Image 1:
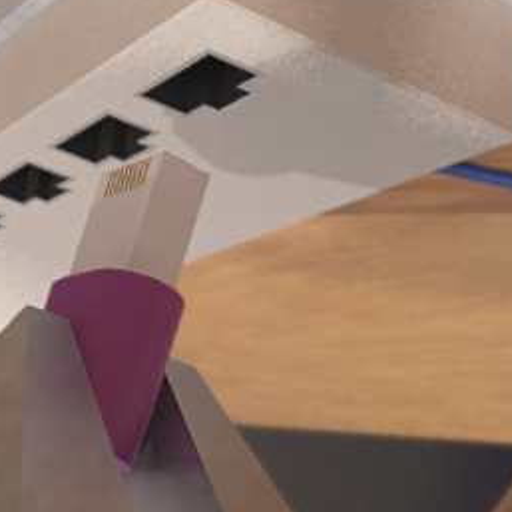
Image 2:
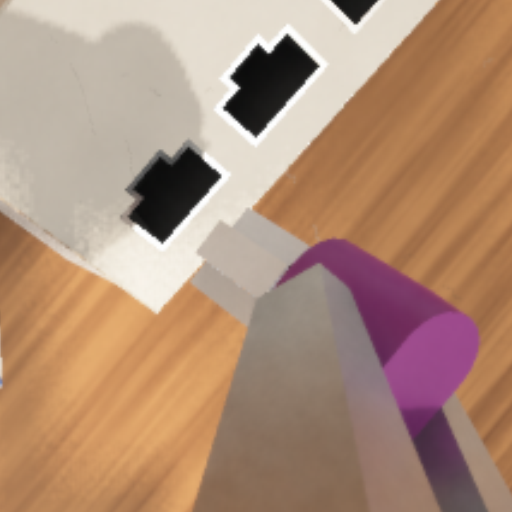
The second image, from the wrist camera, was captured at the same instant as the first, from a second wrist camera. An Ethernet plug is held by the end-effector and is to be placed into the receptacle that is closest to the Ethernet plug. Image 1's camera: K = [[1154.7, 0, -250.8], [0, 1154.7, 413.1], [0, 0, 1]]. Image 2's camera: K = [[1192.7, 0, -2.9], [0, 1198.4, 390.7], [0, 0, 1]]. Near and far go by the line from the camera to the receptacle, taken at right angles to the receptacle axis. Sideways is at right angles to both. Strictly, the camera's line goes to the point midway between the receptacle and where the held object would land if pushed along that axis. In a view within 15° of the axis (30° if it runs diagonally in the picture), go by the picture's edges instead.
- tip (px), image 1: (155, 172)
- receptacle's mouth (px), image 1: (196, 85)
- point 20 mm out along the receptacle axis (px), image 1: (175, 238)
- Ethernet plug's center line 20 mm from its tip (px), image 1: (104, 331)
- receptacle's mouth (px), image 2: (175, 196)
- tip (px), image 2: (233, 256)
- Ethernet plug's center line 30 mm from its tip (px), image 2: (384, 363)
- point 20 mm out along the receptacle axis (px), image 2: (234, 261)
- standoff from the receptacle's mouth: 13.2 mm
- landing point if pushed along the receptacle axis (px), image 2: (194, 214)
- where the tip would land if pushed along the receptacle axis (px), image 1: (169, 71)
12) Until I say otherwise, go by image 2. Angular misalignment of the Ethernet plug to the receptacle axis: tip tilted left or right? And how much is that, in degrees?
left, 8°
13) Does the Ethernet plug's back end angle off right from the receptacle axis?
yes
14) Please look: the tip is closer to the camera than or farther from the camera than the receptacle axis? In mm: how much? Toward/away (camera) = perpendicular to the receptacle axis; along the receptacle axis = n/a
farther, 4.3 mm
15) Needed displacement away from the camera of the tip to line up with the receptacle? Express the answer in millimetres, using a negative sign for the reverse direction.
-4.3
